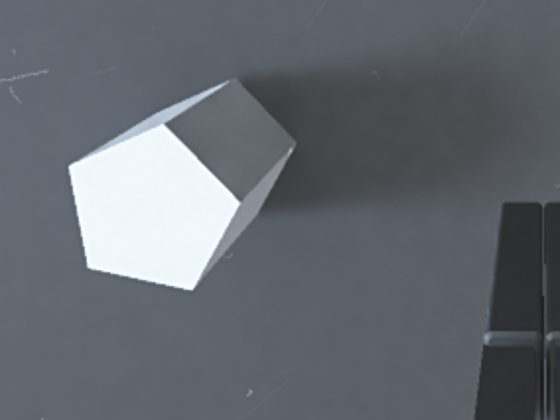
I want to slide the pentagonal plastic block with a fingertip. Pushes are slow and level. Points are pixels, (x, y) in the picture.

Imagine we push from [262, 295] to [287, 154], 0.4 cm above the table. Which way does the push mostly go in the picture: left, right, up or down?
up

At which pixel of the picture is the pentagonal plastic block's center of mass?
[190, 176]

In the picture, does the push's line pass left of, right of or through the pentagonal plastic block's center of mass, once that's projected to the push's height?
Right of it

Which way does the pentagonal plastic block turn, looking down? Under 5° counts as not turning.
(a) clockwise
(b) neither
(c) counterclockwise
c
